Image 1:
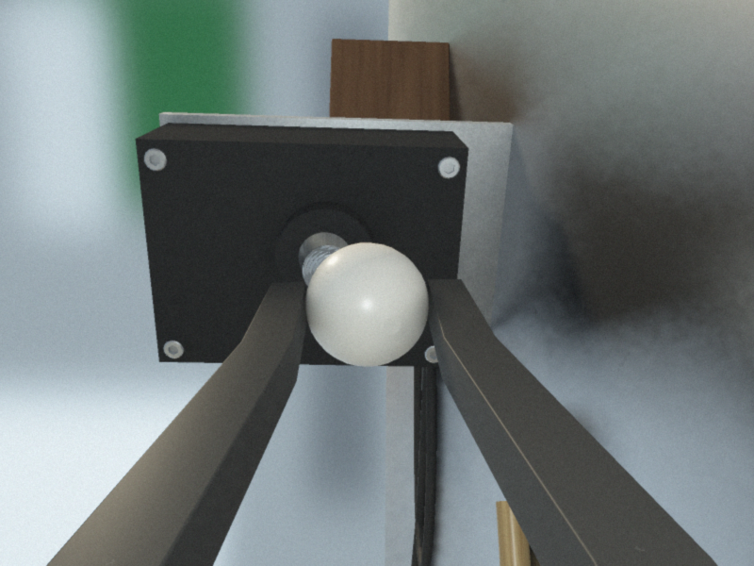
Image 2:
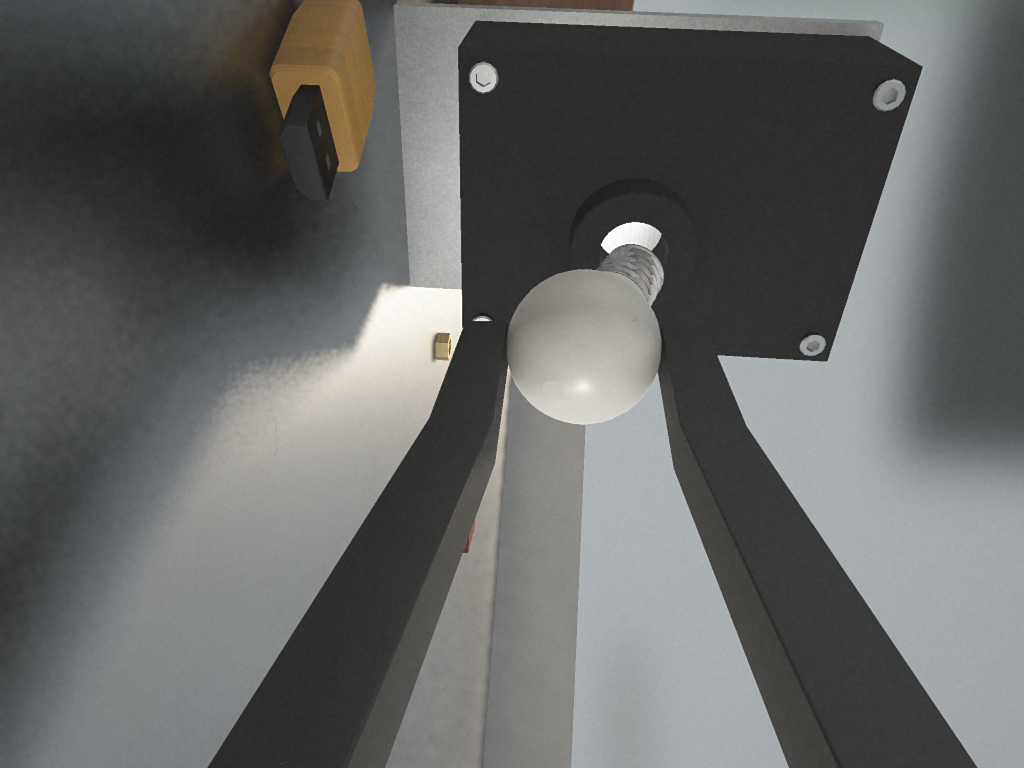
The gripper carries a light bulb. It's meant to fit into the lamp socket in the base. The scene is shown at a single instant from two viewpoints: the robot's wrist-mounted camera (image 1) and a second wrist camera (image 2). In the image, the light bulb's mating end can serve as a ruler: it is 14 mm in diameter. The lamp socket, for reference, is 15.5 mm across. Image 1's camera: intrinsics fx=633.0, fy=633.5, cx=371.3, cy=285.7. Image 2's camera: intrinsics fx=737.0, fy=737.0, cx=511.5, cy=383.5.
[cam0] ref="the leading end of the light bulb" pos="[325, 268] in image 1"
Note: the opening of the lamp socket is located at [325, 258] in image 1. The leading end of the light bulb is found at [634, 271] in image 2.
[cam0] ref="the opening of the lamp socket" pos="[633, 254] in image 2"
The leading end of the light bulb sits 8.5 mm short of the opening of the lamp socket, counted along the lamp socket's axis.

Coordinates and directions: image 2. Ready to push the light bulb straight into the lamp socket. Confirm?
No. Swing the light bulb's back end 21° to the right, pivoting on its leading end. Then slide it straight in.
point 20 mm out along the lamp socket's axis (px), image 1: [321, 283]
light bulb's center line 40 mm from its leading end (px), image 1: [382, 317]
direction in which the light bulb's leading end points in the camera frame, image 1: [-0.38, -0.30, 0.88]
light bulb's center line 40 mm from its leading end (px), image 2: [565, 373]
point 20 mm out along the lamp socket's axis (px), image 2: [639, 296]
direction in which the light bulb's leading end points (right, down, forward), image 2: [0.43, -0.56, 0.71]
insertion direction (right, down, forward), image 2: [0.07, -0.57, 0.82]
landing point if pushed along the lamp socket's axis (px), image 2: [631, 254]
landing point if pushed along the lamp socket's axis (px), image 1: [326, 258]

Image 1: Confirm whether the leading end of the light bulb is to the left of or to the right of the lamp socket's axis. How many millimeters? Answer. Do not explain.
right, 0.4 mm

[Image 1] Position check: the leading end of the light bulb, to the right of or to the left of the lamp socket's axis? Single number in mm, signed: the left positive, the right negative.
-0.4
